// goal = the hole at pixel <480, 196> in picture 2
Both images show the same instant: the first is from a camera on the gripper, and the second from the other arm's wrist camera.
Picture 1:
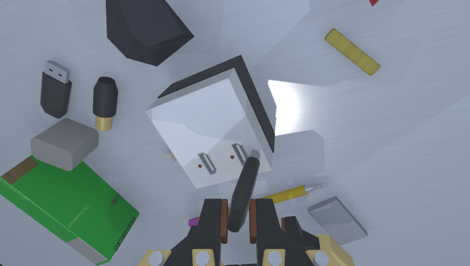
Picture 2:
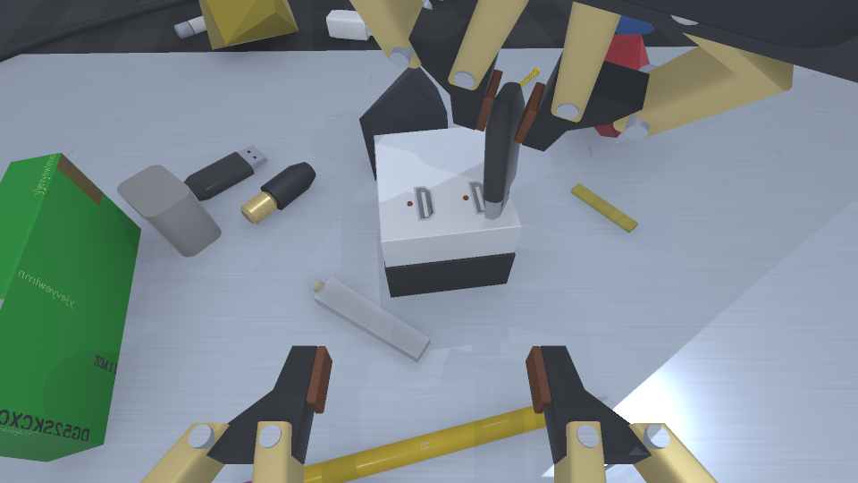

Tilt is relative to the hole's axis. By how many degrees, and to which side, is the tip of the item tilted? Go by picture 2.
5° to the right
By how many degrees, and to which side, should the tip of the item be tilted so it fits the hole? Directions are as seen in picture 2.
5° to the left
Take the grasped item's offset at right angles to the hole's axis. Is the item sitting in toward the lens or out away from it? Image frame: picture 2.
in
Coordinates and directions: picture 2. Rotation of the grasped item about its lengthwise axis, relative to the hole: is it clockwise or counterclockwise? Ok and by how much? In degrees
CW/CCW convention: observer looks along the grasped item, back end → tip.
Clockwise, 32 degrees
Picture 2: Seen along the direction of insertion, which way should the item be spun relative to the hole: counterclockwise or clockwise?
It should be spun counterclockwise.
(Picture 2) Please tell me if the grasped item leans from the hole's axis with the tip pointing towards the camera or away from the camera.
Towards
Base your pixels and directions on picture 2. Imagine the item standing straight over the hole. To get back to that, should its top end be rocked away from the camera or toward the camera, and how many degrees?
Toward the camera, 4 degrees.
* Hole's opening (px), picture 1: [241, 154]
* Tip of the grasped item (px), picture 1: [254, 161]
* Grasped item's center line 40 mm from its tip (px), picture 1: [234, 220]
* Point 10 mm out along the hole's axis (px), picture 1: [238, 166]
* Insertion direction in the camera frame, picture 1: [0.15, -0.51, 0.85]
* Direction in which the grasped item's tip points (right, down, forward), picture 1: [0.23, -0.44, 0.87]
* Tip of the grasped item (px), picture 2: [497, 205]
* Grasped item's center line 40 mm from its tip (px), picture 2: [507, 94]
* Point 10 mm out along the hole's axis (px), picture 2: [483, 175]
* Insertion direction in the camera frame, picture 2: [0.01, 0.58, 0.81]
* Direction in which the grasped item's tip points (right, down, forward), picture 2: [0.08, 0.65, 0.75]
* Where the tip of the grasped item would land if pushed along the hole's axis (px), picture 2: [497, 207]
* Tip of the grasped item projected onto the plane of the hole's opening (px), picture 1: [254, 160]
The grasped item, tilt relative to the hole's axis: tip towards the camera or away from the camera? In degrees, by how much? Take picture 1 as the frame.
Away, 3 degrees
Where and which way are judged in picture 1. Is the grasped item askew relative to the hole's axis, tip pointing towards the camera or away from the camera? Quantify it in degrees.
Away, 3 degrees
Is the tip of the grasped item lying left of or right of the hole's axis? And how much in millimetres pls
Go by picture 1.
Right, 7.1 mm
